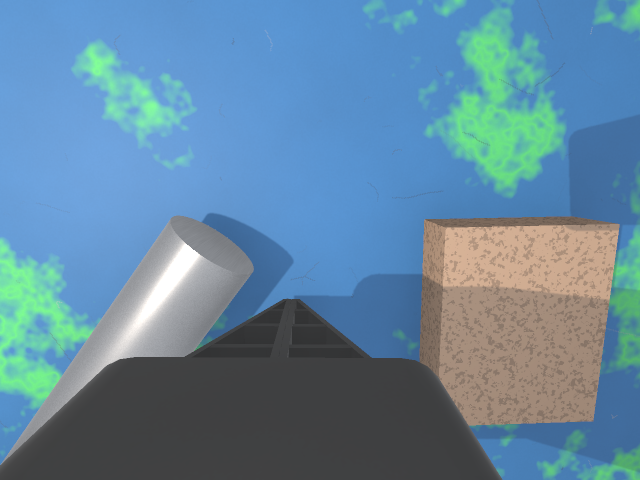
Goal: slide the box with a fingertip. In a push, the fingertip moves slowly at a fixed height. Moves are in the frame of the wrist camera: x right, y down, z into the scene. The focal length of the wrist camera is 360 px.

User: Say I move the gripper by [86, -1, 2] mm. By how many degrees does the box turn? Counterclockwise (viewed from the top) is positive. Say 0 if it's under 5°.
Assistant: 0
